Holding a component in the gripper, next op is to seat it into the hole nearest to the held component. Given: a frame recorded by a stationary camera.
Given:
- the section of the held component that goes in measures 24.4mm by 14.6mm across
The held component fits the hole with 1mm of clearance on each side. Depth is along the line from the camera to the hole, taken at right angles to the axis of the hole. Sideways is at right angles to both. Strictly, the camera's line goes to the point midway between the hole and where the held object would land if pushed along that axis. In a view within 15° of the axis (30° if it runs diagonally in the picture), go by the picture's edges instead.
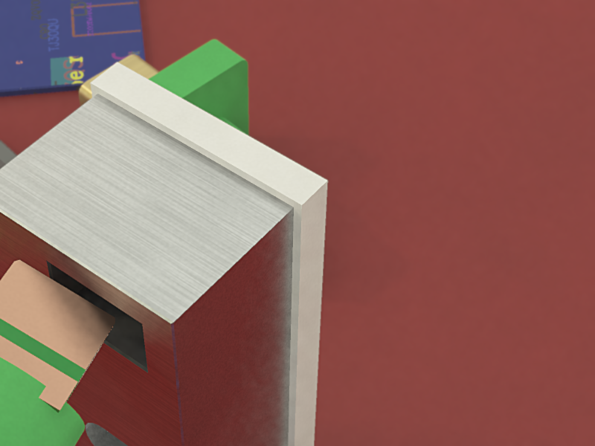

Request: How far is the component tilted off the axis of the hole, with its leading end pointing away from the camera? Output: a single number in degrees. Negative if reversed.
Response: 10.7
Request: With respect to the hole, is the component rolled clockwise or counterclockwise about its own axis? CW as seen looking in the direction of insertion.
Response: clockwise
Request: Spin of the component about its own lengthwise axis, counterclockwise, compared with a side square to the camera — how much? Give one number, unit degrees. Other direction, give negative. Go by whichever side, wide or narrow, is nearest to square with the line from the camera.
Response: 3.8
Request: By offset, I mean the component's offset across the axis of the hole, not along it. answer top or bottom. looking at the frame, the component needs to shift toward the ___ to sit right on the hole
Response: bottom
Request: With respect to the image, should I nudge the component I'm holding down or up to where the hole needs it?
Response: down
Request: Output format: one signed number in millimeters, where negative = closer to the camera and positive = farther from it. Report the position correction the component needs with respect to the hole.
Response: -1.5
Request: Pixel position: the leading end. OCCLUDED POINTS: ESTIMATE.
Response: (59, 304)
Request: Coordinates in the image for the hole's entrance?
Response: (97, 316)
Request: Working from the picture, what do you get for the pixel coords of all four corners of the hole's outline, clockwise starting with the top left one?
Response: (48, 263), (140, 324), (146, 370), (57, 310)
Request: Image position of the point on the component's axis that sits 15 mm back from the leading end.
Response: (24, 356)
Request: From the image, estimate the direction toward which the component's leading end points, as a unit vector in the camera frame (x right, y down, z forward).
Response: [0.36, -0.67, 0.65]
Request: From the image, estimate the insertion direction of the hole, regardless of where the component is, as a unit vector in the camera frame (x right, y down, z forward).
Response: [0.61, -0.59, 0.53]
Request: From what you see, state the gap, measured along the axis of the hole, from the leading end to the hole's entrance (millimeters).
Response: 3.9
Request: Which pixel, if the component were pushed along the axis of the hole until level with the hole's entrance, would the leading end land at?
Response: (72, 293)
